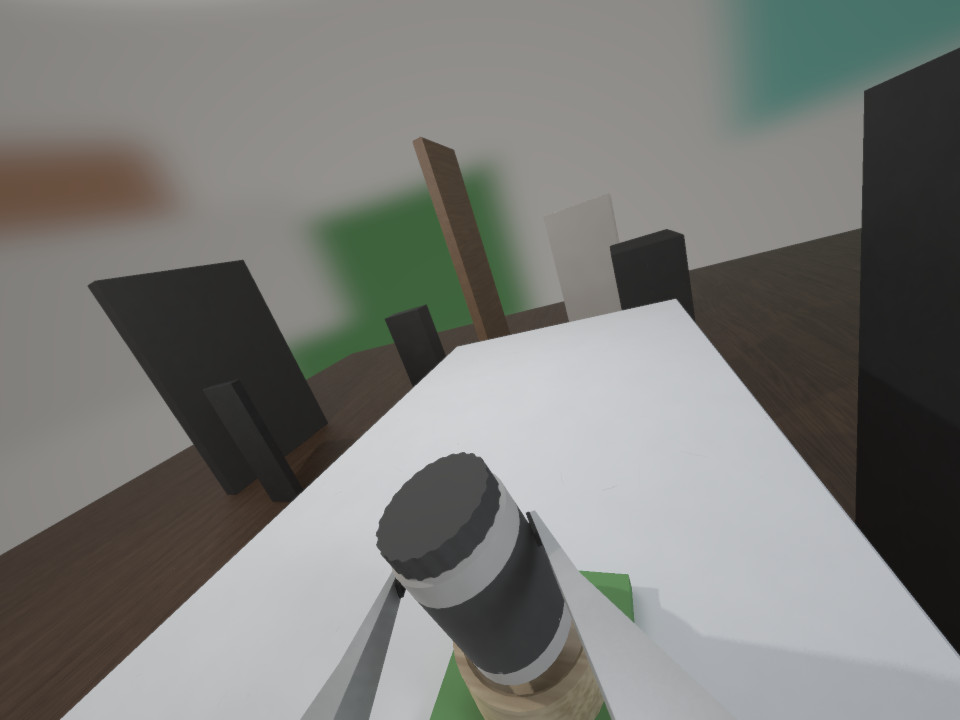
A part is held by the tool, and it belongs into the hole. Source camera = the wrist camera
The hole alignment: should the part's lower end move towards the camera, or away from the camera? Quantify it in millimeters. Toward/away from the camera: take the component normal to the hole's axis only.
away, 5.6 mm
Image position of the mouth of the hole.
[521, 615]
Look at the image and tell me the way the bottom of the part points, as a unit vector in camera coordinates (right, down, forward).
[0.48, 0.82, 0.31]
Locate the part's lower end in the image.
[518, 613]
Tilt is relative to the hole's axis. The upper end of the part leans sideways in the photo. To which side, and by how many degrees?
Left, 11°
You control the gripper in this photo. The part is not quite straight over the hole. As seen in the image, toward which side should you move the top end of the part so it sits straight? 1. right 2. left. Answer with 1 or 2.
1
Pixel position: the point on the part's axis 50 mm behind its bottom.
[474, 554]
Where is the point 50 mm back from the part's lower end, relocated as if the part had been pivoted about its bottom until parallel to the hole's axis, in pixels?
[491, 544]
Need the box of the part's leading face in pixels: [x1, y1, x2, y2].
[472, 561, 569, 681]
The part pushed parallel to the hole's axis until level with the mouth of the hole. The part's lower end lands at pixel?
[523, 626]
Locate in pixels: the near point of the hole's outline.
[549, 683]
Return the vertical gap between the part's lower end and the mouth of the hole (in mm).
9.9 mm
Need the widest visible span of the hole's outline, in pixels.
133 px
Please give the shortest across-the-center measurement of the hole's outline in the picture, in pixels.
117 px
